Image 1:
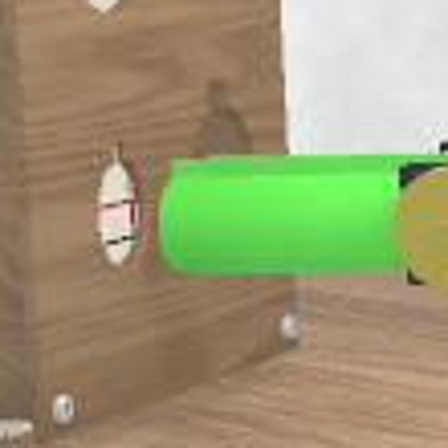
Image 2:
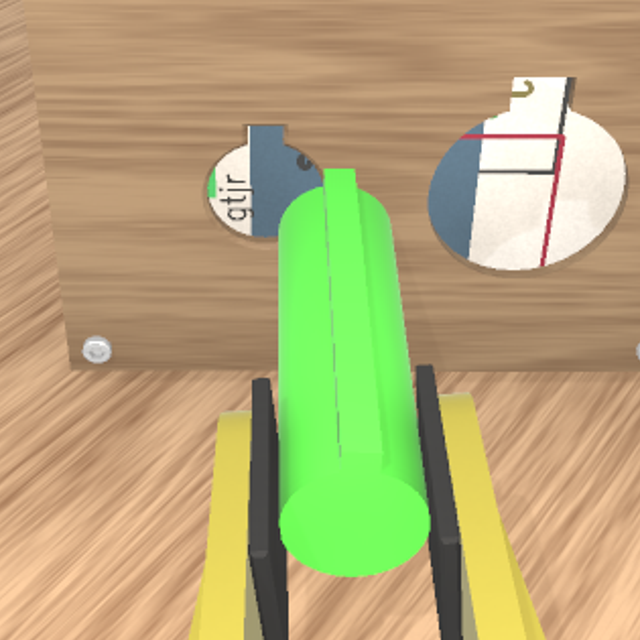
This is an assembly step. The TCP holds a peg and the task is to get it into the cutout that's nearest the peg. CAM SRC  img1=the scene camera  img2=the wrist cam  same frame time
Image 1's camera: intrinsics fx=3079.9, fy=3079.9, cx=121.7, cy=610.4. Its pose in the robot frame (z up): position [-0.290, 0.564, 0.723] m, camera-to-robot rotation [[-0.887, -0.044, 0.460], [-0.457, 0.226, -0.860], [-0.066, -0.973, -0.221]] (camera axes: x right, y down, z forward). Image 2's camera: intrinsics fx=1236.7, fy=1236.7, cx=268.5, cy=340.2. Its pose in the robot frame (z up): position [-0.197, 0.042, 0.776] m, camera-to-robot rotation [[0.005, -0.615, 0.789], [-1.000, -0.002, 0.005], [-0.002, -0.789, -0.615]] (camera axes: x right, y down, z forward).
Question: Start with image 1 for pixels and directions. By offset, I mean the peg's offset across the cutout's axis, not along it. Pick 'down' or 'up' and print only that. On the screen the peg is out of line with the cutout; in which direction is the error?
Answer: down

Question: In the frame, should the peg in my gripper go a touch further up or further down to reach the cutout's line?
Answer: up

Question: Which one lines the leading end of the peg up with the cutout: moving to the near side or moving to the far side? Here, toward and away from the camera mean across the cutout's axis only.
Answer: Near side

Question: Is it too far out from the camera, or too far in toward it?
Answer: Too far out from the camera, 11.8 mm.

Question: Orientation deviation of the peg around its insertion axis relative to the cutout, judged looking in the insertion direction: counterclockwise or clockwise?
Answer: clockwise

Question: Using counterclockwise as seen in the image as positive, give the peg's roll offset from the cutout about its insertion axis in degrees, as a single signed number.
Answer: -2
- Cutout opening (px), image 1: [124, 213]
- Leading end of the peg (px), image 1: [180, 224]
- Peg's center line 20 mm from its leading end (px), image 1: [275, 222]
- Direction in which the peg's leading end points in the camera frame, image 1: [-0.89, -0.04, 0.46]
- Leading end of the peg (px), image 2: [334, 233]
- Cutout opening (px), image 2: [265, 196]
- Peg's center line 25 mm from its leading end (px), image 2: [341, 325]
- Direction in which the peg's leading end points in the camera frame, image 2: [0.00, -0.61, 0.79]
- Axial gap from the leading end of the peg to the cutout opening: 5.9 mm
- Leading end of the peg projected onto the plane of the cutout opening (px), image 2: [333, 214]
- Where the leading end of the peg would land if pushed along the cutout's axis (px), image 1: [153, 224]
